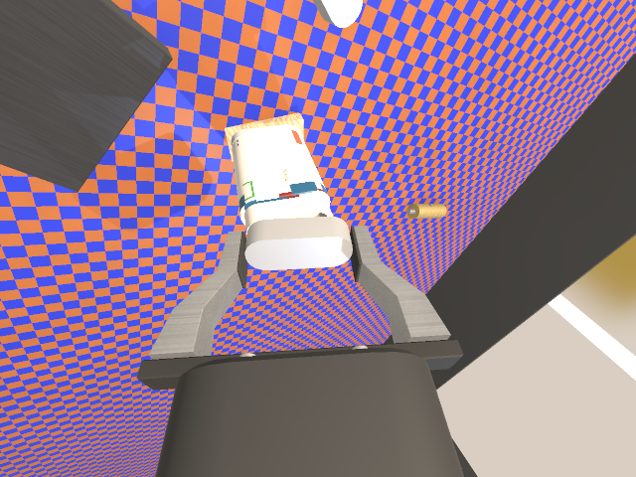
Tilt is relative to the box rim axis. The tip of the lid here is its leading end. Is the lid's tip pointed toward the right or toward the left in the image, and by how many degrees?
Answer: Toward the right, 10°
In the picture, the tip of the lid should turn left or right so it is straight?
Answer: left
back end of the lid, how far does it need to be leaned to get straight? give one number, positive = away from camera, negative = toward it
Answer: +3°
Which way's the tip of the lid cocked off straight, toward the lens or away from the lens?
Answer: Away
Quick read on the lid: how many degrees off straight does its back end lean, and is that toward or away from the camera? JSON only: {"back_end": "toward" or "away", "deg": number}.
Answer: {"back_end": "toward", "deg": 3}
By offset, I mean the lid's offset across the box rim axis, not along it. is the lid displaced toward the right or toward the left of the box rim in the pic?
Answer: toward the right
